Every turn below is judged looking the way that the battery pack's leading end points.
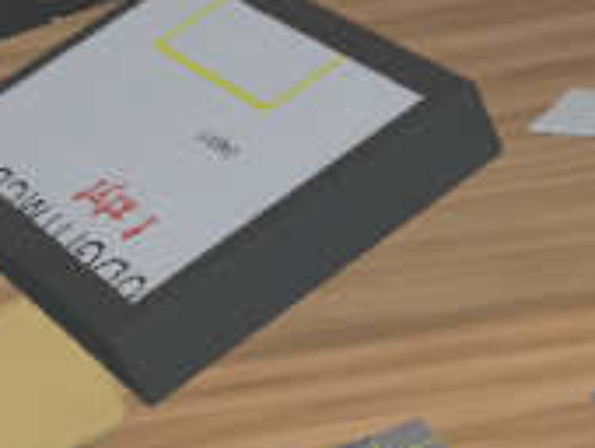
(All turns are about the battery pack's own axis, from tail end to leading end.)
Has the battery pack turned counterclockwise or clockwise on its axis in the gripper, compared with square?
Clockwise
